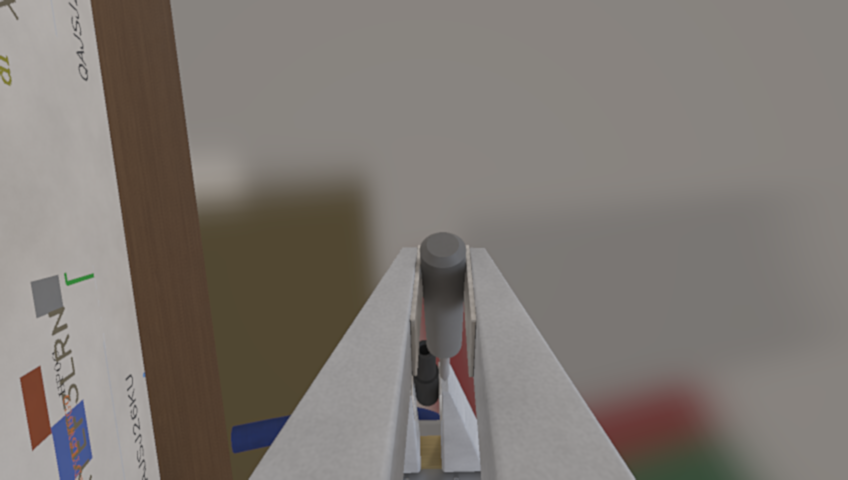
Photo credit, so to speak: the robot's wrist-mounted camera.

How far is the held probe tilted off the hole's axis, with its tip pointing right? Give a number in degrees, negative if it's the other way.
0.6
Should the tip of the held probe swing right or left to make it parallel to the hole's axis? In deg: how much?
0.6° left
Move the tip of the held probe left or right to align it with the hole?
left
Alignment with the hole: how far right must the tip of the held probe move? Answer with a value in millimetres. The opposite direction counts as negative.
-8.3
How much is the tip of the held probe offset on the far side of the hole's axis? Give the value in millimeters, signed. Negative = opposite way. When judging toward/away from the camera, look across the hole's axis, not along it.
-16.1
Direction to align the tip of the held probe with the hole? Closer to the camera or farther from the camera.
farther
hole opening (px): (424, 349)
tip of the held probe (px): (444, 380)
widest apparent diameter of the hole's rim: 12 px
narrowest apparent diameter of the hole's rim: 11 px
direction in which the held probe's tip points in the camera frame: [0.04, 0.66, 0.75]
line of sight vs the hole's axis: 27.2°
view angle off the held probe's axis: 23.2°
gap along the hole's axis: 2.9 mm
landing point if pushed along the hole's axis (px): (444, 383)
